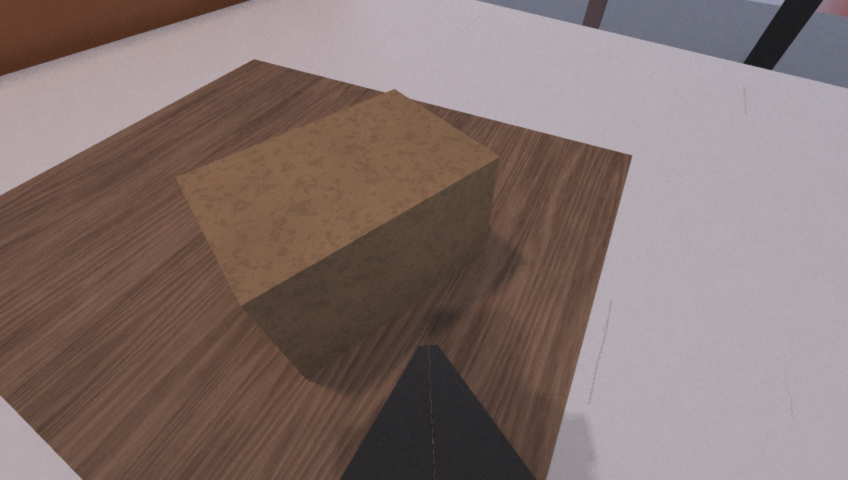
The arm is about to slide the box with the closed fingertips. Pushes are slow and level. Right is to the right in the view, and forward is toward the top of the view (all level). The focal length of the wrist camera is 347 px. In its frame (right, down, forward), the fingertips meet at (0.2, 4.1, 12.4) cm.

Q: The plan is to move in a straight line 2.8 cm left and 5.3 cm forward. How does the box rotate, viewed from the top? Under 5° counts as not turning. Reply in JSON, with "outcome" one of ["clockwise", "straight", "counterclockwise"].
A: {"outcome": "straight"}

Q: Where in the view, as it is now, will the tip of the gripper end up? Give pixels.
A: (366, 242)

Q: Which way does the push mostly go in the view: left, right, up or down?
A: up

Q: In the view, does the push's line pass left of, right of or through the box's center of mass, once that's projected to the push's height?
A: Through it
